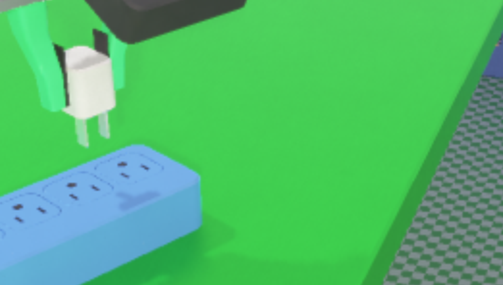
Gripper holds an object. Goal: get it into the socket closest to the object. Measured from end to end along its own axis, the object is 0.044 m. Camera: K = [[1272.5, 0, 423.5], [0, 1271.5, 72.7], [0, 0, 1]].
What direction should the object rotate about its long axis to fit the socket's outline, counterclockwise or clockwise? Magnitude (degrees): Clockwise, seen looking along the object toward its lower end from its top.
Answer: 0°
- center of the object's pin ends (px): [88, 137]
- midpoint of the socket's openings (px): [78, 189]
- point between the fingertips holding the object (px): [83, 96]
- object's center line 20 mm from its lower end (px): [84, 102]
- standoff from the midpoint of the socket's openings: 28.2 mm
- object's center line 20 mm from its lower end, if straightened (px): [85, 101]
